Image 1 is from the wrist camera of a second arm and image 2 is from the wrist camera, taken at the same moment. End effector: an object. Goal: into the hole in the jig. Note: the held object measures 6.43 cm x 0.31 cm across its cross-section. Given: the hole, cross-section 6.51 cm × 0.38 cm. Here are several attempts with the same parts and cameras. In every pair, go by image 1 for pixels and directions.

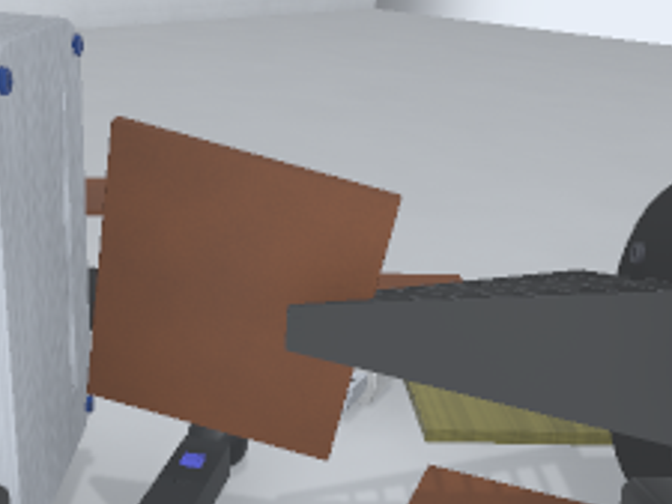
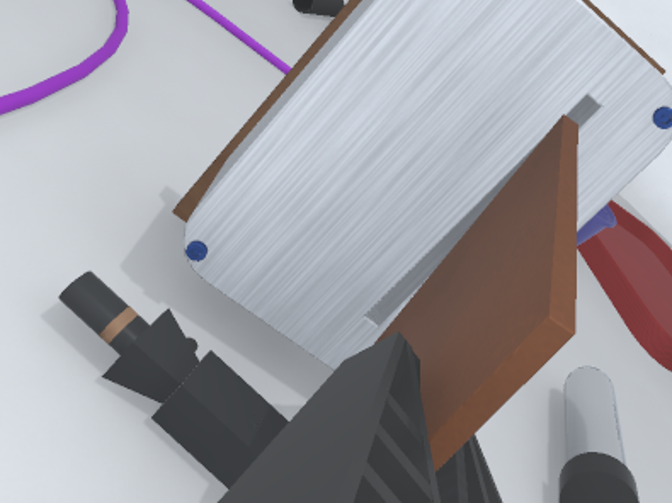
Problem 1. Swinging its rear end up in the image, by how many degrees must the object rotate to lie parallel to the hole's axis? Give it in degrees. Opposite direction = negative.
+12
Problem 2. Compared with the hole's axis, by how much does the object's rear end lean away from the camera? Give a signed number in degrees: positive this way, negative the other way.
-6
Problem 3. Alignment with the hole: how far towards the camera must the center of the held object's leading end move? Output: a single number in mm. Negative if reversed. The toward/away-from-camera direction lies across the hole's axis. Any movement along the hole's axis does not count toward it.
+0.5
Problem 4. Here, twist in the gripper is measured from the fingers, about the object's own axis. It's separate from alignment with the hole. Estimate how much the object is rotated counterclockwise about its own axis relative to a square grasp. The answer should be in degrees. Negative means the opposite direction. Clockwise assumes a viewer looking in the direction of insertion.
+26
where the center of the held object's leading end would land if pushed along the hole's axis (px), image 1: [68, 263]
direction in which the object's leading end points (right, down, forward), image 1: [-0.96, -0.27, 0.00]

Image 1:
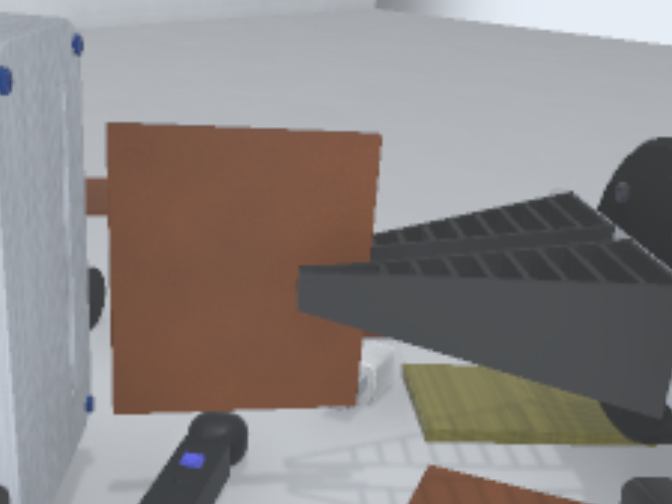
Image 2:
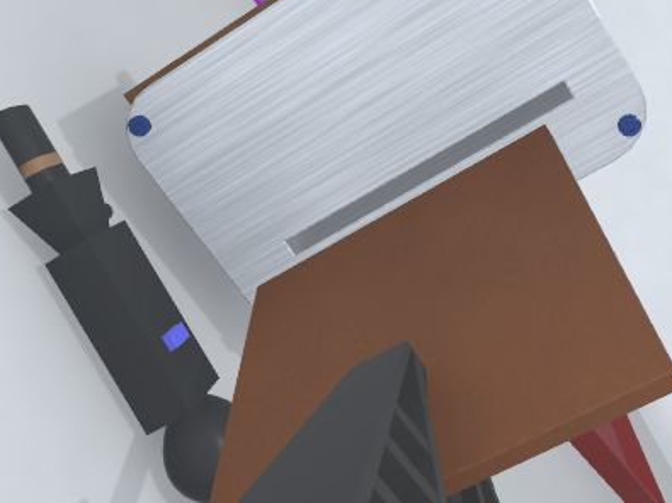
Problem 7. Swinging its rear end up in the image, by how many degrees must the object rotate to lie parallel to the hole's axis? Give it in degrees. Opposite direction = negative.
-4
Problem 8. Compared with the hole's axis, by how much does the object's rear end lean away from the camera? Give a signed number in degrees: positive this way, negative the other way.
+10
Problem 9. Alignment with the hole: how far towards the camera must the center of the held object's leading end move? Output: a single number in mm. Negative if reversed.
+4.1
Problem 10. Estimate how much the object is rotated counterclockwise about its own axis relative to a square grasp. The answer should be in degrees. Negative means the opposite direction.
0
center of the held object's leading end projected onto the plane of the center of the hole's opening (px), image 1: [72, 274]
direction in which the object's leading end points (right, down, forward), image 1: [-0.97, 0.02, -0.25]

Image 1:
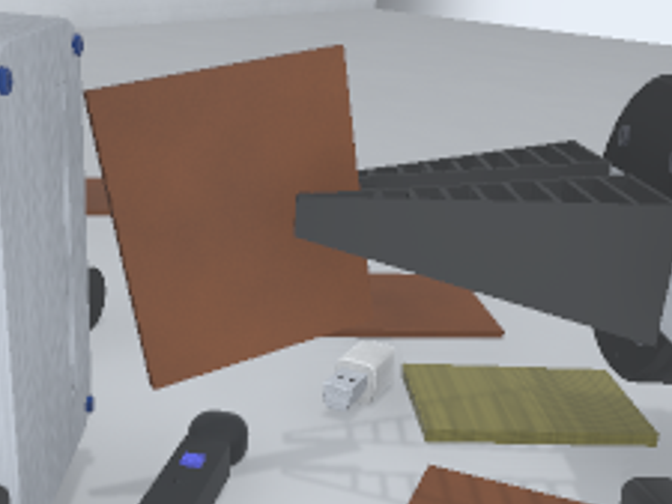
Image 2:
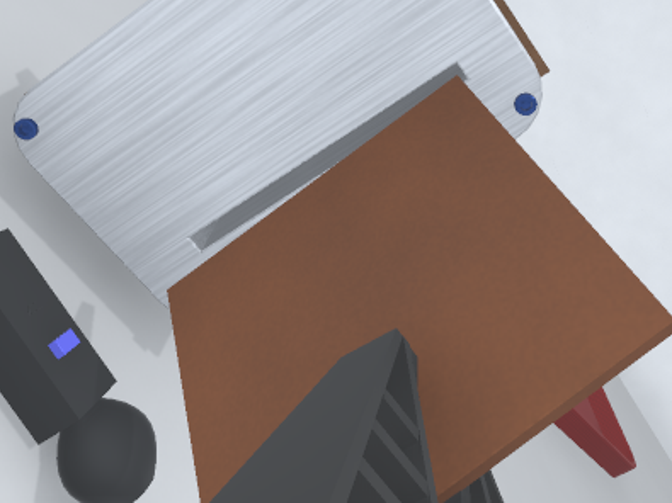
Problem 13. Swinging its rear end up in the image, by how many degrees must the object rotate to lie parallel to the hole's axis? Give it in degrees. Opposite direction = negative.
-18
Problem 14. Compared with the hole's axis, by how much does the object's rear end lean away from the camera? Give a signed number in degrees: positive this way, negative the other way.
+22
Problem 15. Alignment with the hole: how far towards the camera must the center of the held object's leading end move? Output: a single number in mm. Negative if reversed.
+0.1
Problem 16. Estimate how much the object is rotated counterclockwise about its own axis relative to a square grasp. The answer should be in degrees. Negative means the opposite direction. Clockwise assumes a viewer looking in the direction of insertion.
+3
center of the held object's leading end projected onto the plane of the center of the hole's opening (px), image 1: [68, 247]
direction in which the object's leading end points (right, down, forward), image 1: [-0.87, 0.29, -0.40]
